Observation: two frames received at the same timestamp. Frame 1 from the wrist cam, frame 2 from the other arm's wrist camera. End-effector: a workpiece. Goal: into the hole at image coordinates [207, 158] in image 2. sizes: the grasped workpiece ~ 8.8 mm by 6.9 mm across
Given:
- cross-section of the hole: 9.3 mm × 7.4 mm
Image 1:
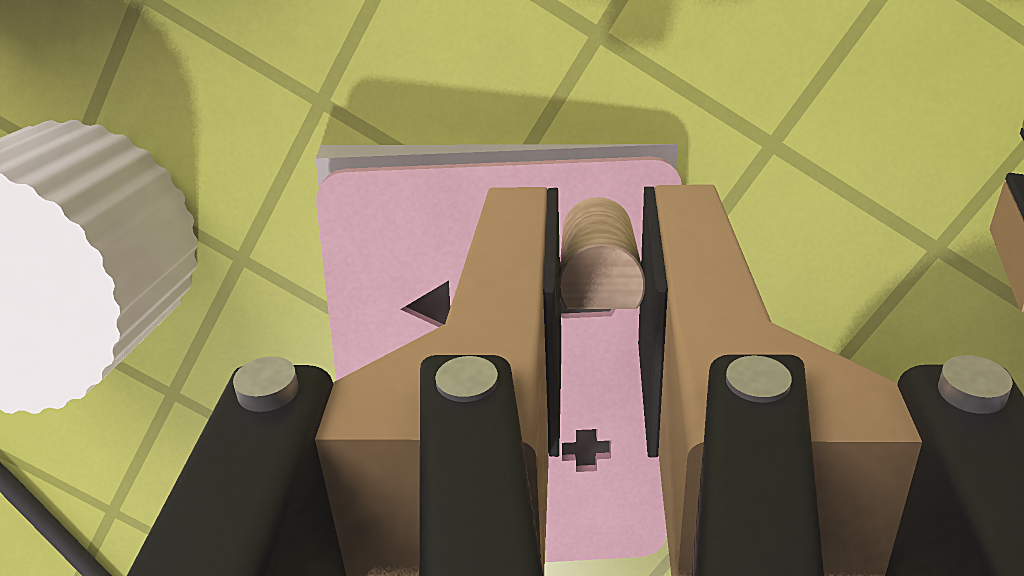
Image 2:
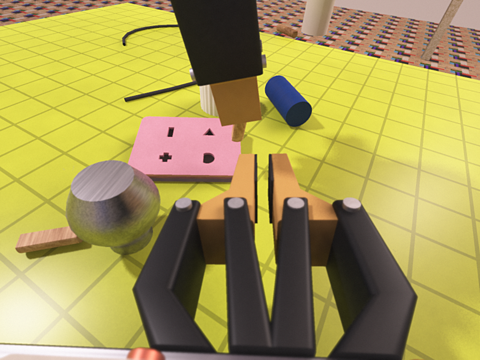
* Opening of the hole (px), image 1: (587, 300)
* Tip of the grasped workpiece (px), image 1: (597, 231)
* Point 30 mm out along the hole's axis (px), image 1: (616, 398)
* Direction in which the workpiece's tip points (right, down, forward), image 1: [0.07, -0.28, 0.96]
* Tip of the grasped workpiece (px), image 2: (235, 137)
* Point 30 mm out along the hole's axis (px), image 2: (204, 121)
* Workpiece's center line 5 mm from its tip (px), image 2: (237, 130)
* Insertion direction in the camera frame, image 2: [-0.05, 0.59, 0.81]
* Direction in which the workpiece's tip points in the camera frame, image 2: [-0.17, 0.67, 0.72]
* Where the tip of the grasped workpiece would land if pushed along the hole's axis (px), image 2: (234, 157)
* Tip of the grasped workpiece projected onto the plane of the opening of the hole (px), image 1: (581, 190)
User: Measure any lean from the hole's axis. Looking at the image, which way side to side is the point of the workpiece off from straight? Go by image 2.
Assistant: Left
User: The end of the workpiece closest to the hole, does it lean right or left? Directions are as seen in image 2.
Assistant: It leans left.
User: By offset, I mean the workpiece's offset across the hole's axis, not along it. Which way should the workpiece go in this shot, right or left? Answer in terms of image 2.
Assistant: It should go left.
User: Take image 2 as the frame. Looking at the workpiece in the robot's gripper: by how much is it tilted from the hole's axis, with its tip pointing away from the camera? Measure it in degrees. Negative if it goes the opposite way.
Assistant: -6
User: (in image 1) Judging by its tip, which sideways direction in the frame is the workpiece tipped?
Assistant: Right
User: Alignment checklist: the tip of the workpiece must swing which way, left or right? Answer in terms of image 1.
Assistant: left
